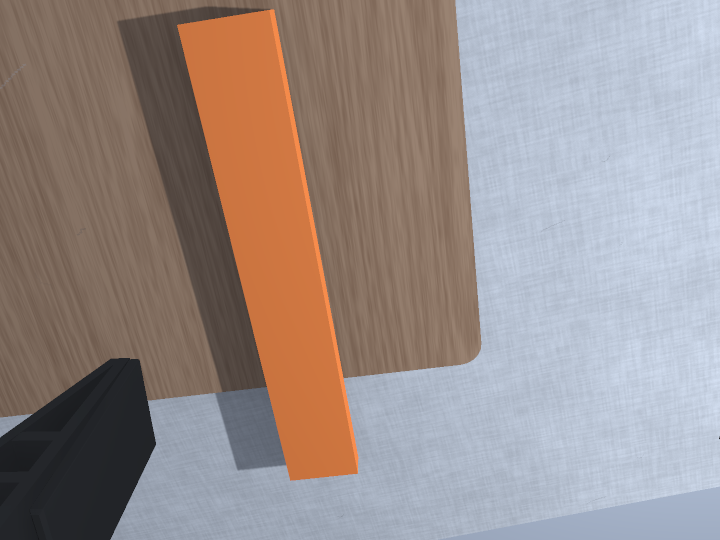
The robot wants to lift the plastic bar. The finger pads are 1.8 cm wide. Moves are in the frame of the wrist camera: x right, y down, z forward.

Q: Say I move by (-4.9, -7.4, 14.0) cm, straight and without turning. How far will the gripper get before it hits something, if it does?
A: All the way

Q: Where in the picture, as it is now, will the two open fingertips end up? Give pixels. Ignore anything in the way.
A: (147, 141) and (392, 136)

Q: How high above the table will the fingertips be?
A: 2.0 cm

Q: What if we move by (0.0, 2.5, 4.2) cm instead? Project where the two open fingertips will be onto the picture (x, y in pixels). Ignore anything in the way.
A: (208, 469) and (622, 465)

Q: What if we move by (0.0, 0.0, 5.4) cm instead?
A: (220, 357) and (602, 352)
